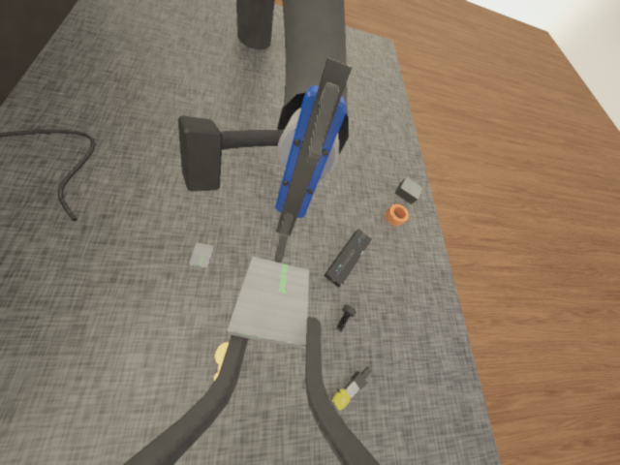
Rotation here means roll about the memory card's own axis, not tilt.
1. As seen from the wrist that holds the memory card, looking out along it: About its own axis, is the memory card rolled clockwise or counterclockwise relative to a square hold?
Clockwise
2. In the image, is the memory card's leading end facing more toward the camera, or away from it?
Away
